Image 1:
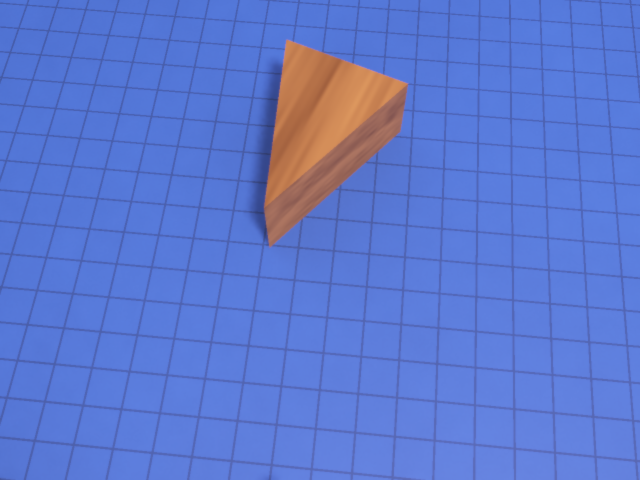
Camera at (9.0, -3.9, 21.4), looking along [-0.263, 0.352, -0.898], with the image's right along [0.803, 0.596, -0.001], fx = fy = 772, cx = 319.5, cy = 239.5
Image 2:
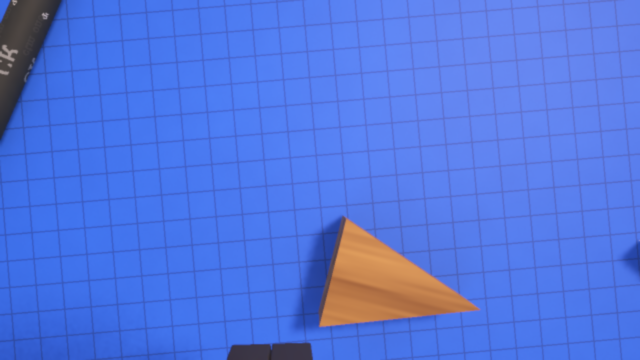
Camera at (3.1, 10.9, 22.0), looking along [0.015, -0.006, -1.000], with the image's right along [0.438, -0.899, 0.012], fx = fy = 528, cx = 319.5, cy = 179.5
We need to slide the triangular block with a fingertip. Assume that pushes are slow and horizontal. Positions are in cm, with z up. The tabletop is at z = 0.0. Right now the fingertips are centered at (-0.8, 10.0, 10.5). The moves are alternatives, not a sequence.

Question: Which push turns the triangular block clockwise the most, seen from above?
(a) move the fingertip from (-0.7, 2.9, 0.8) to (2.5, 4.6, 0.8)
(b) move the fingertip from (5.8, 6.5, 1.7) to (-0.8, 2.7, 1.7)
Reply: (b)

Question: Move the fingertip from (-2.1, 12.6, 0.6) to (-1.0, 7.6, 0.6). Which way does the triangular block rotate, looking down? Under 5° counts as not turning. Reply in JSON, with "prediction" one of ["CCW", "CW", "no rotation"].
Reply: {"prediction": "CCW"}

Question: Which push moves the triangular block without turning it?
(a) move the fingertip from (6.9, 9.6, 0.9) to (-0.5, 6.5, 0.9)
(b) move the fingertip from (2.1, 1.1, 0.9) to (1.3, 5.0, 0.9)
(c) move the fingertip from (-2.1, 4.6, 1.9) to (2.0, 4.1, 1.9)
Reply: (b)

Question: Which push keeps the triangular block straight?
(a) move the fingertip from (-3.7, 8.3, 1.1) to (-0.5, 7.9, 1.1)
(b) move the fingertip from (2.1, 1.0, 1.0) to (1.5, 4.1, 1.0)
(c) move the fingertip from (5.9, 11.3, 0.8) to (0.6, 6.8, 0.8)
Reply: (b)

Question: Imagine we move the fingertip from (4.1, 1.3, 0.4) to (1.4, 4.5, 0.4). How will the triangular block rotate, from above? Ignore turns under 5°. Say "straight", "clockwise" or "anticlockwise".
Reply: clockwise

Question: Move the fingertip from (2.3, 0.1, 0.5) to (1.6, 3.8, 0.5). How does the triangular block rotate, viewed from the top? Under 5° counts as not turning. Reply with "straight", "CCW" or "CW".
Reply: straight

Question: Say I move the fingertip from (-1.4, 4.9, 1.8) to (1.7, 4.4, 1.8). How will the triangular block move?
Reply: It slides, and turns counterclockwise by about 20° (seen from above).

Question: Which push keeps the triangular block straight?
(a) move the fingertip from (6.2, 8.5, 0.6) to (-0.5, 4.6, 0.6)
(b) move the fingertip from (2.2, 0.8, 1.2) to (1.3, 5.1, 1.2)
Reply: (b)
